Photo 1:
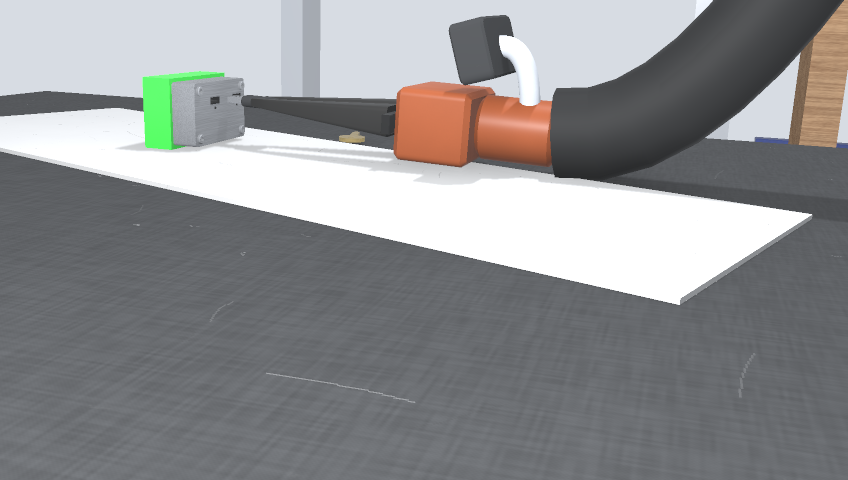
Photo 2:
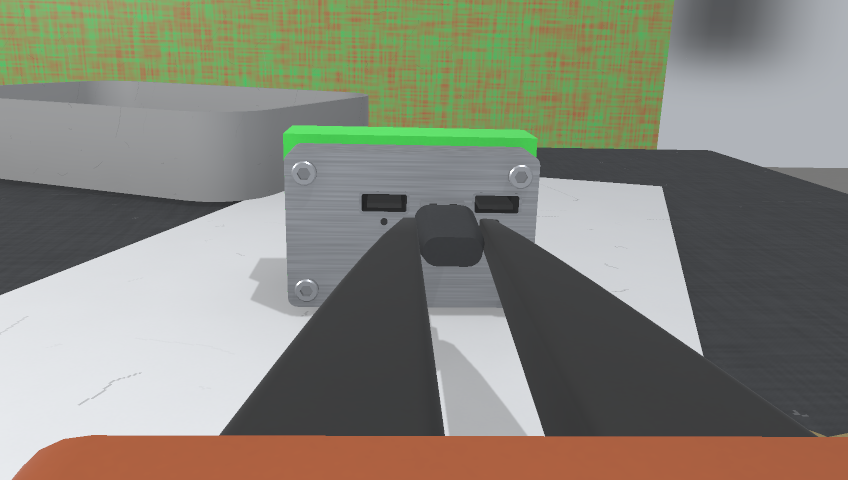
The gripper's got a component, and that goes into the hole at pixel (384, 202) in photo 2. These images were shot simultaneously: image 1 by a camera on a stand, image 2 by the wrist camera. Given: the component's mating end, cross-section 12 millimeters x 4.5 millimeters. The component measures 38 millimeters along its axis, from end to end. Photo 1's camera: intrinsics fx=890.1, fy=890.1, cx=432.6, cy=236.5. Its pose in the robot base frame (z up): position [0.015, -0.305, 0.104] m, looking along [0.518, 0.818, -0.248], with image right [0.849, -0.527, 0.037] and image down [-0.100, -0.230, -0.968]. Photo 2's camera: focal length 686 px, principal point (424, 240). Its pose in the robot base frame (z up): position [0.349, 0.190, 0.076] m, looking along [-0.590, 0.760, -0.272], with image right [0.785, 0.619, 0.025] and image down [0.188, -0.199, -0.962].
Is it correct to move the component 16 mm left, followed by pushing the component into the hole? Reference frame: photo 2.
No. Swing the component's back end 2° up in the image, pivoting on its tip. Then make that move, and slide it straight in.
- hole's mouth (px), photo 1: (214, 100)
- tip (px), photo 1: (231, 98)
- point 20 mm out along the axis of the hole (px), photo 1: (239, 102)
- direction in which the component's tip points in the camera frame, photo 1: [-0.95, -0.14, 0.27]
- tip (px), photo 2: (441, 207)
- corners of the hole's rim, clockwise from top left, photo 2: (361, 193), (406, 194), (406, 211), (361, 211)
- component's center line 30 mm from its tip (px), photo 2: (450, 241)
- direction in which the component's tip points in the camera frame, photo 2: [-0.04, -0.31, 0.95]
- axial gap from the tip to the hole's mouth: 5 mm
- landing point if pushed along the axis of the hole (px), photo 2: (440, 203)
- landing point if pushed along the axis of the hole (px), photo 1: (225, 98)
